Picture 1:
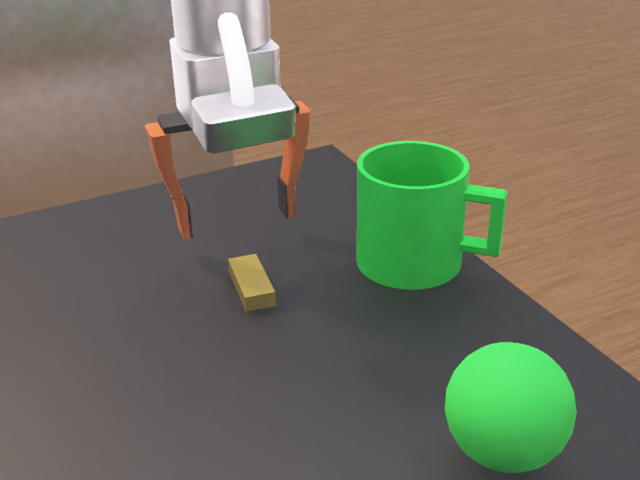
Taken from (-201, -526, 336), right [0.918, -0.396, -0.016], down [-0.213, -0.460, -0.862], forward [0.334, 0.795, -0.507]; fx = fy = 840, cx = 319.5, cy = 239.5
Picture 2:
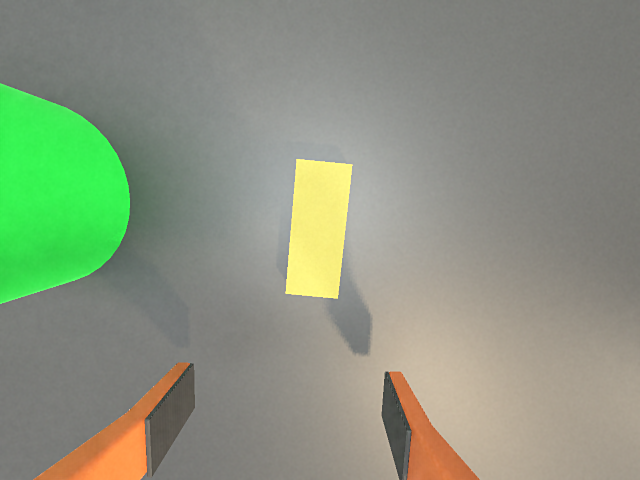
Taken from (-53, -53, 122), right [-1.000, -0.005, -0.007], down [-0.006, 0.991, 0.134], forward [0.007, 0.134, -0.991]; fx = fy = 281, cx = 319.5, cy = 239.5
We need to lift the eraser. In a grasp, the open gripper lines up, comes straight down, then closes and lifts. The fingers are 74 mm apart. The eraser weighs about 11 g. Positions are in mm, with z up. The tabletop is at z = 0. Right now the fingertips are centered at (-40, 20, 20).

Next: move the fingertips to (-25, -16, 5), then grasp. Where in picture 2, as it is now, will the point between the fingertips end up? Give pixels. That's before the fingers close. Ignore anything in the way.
(257, 289)

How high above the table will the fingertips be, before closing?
5 mm

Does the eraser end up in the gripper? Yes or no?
No

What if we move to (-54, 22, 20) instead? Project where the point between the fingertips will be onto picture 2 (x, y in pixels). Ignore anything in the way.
(323, 394)

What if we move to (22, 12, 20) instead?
(130, 370)
